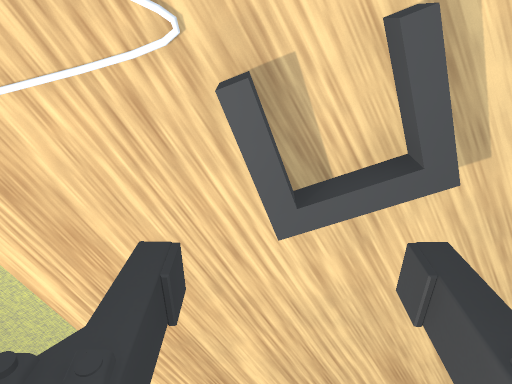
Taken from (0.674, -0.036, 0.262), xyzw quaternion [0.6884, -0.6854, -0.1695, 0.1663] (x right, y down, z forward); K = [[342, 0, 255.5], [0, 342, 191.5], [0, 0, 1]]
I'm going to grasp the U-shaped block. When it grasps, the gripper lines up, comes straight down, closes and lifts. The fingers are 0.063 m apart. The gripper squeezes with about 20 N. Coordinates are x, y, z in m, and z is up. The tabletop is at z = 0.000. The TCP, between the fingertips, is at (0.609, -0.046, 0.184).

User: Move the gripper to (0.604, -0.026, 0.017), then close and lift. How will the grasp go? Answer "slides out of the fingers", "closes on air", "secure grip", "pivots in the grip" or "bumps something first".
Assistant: secure grip
